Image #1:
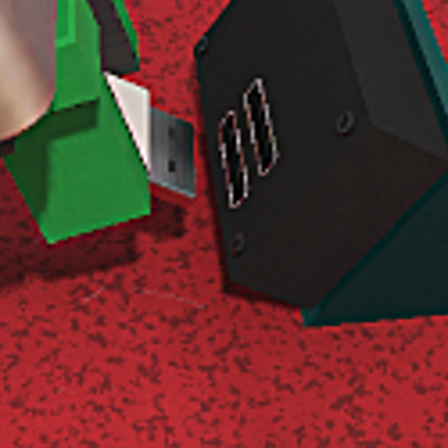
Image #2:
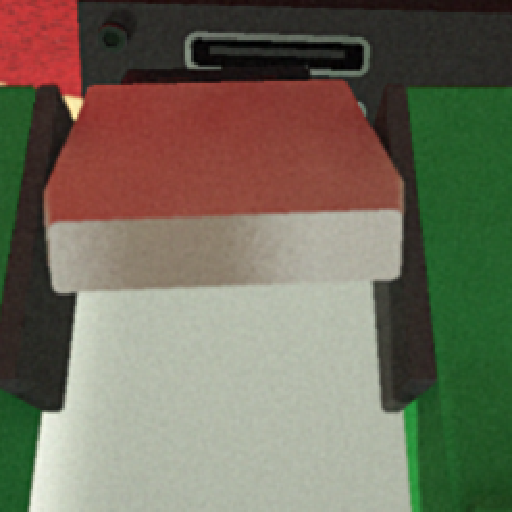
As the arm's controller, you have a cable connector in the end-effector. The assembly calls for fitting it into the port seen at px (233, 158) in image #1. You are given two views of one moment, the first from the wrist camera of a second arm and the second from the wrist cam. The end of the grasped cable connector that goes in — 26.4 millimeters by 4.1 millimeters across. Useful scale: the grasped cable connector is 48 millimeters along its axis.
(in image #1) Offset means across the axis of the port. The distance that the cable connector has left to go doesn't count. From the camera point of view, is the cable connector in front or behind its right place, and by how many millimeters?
In front, 6.6 mm
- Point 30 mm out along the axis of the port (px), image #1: (118, 108)
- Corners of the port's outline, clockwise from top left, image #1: (231, 112), (246, 192), (234, 206), (220, 126)

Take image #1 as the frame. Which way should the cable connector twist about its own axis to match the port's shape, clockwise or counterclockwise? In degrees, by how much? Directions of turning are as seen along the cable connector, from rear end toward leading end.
1° clockwise

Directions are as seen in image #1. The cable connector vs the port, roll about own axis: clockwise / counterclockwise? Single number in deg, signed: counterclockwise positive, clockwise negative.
+1

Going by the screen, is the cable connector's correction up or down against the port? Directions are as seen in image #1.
The correction is up on the screen.

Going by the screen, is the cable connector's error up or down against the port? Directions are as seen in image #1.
The error is down on the screen.
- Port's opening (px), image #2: (277, 54)
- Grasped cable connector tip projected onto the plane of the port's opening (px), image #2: (223, 49)
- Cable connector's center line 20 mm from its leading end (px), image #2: (220, 132)
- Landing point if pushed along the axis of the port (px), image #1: (236, 184)
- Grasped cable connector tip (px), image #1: (190, 165)
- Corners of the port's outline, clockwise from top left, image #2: (190, 37), (365, 42), (363, 71), (191, 65)

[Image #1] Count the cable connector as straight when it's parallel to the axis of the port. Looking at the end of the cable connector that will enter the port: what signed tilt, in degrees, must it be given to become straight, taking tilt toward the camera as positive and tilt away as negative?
-8°

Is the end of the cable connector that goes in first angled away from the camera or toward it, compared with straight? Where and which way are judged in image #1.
toward
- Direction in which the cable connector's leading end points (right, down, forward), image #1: [0.86, 0.38, 0.35]
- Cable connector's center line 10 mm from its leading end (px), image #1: (148, 148)
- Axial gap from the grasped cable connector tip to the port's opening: 12.2 mm
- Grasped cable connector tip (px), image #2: (217, 80)
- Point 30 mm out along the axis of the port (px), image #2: (273, 145)
